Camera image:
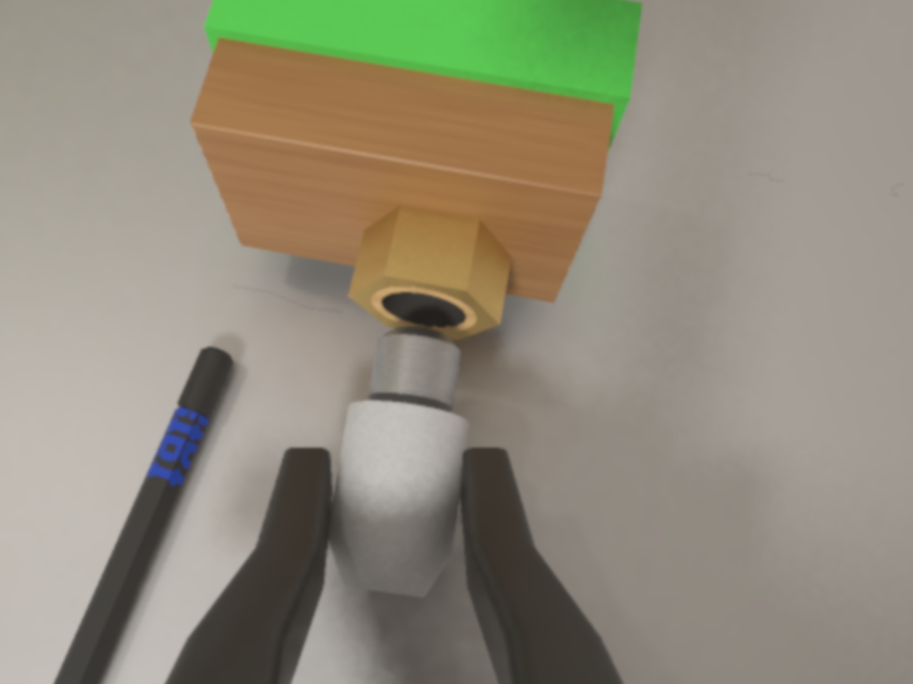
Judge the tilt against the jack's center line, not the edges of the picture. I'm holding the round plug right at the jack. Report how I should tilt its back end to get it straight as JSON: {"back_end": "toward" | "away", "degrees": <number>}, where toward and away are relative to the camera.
{"back_end": "toward", "degrees": 4}
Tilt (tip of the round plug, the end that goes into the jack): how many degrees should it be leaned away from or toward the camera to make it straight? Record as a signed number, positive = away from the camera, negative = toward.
4°
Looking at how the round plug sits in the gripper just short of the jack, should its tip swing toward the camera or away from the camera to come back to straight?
Its tip should swing 4° away from the camera.
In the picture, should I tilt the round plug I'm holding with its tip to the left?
No
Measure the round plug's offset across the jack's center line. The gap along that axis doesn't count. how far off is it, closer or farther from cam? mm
farther, 3.6 mm
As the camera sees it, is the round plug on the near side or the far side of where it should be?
the far side
